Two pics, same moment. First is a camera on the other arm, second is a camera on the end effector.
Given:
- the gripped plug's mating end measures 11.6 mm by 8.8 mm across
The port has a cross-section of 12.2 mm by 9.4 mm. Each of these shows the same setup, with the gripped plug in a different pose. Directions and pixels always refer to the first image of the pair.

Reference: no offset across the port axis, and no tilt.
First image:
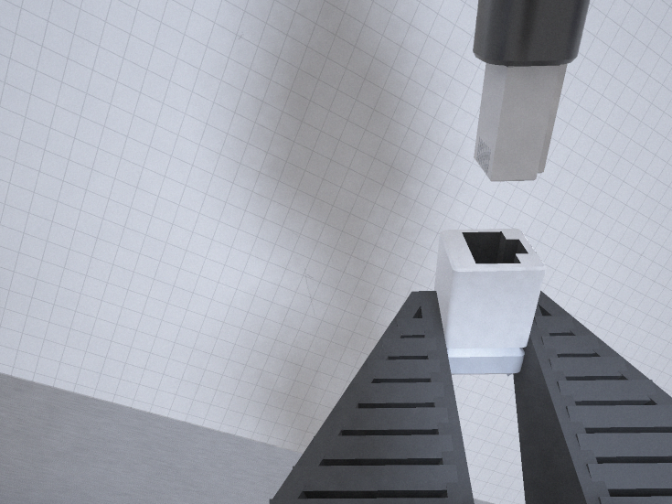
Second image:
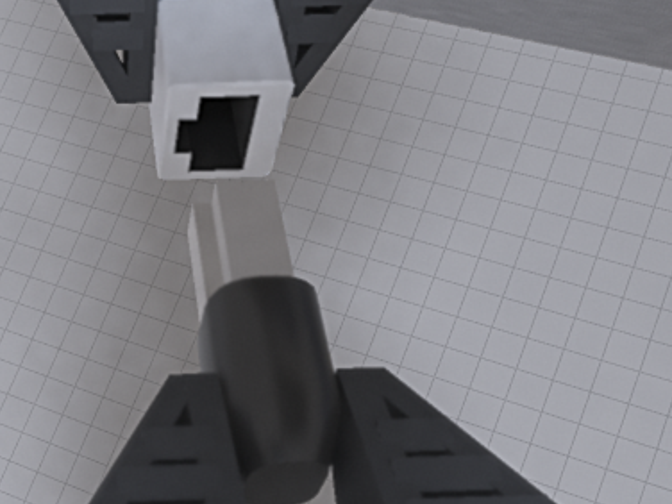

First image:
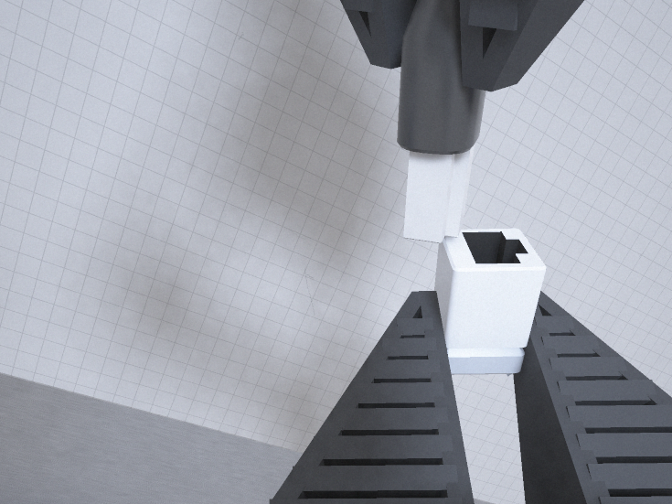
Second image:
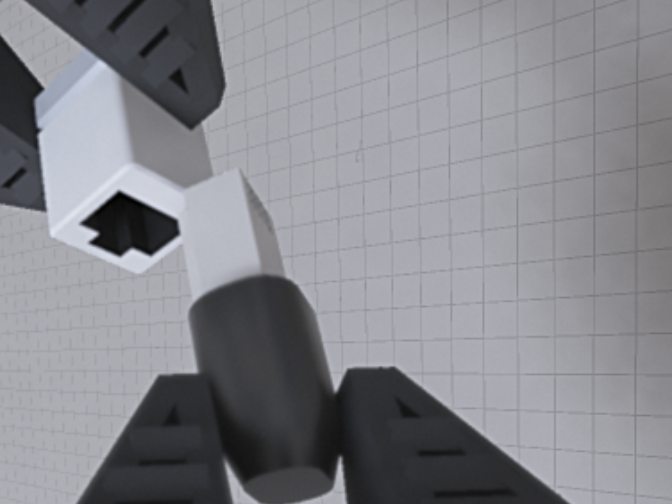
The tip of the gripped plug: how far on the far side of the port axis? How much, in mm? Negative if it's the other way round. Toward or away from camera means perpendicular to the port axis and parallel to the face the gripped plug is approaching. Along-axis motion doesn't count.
+3
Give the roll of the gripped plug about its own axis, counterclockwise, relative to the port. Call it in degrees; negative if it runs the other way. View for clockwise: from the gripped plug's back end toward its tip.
-20
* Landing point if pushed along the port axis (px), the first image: [428, 234]

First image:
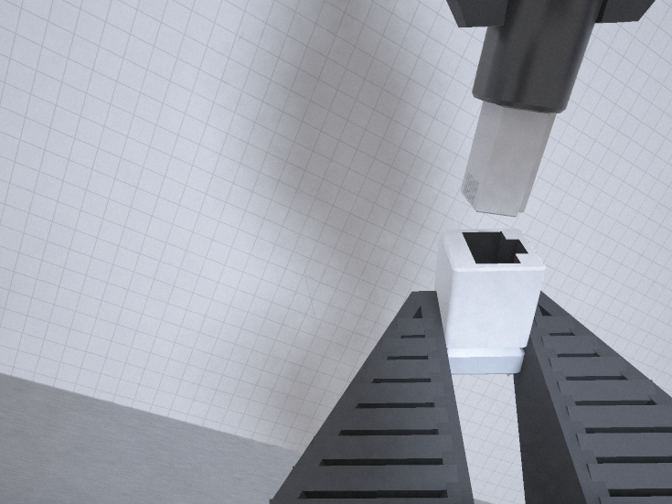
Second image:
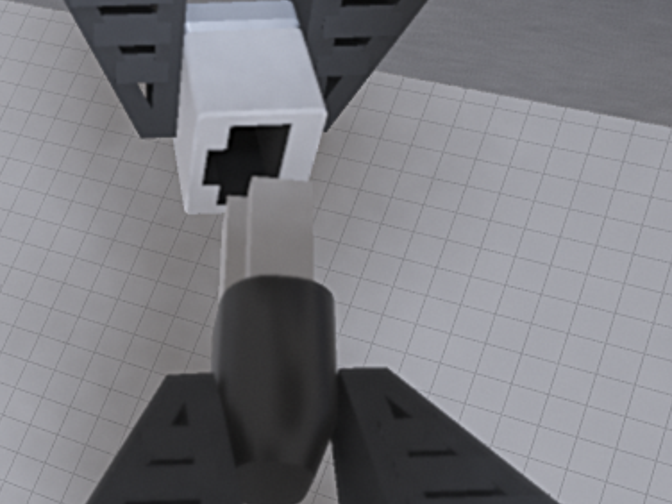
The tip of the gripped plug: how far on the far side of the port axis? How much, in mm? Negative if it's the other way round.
0
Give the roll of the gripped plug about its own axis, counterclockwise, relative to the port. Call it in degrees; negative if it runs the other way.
0
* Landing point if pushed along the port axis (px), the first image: [480, 244]

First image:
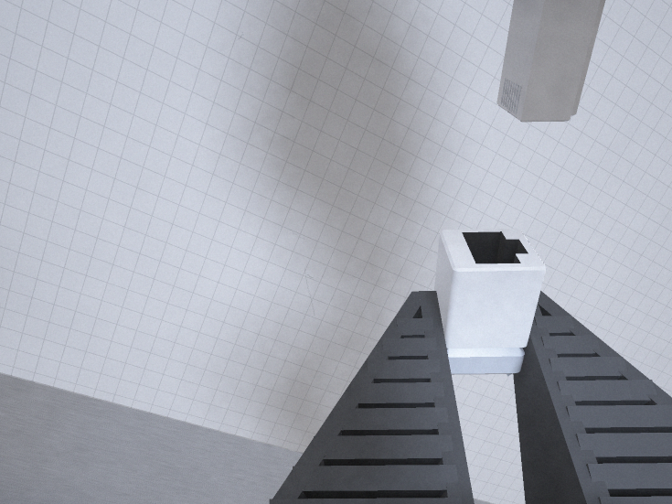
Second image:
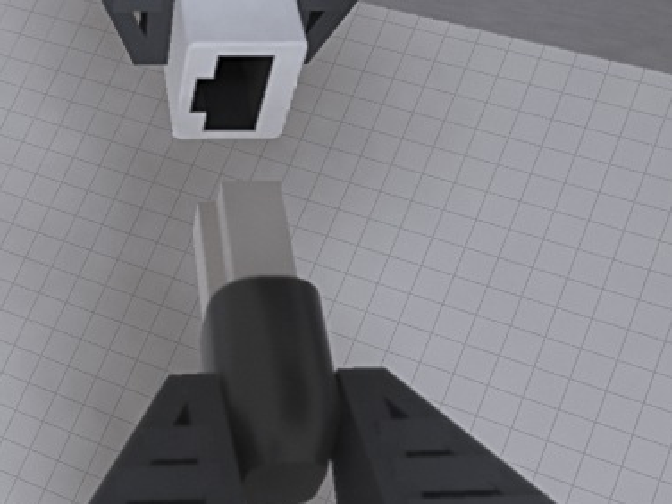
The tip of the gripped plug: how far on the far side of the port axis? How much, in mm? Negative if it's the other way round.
0
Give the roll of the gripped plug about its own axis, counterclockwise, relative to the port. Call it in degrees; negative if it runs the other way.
+2
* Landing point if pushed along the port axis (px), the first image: [504, 248]
